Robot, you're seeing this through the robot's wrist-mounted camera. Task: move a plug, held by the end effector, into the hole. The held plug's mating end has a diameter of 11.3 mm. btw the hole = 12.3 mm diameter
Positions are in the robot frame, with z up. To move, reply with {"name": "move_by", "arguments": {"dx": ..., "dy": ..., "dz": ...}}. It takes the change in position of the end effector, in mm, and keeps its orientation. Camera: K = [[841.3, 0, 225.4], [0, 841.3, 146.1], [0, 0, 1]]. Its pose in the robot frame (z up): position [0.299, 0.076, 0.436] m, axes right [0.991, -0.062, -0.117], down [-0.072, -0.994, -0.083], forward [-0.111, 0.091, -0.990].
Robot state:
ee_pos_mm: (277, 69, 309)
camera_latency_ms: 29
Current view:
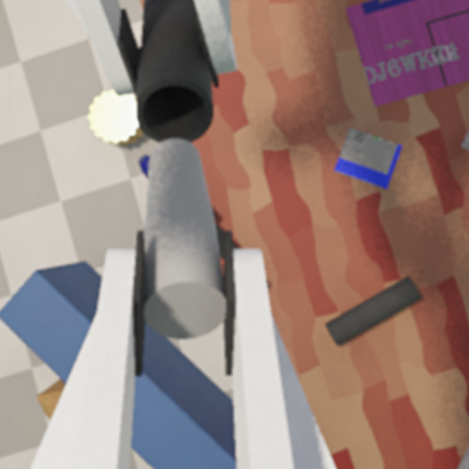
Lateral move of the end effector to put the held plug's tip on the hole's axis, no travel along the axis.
{"name": "move_by", "arguments": {"dx": 0, "dy": 1, "dz": 1}}

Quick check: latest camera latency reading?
29 ms

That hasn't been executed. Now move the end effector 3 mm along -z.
{"name": "move_by", "arguments": {"dx": 0, "dy": 0, "dz": -3}}
